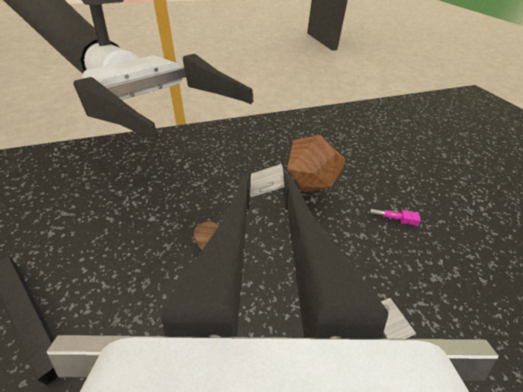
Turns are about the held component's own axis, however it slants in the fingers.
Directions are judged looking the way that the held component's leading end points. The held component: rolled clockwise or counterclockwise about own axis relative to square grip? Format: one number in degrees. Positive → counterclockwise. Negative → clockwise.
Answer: 21.1

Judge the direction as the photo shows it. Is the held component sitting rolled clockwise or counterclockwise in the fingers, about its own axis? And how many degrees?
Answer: counterclockwise, 21.1°
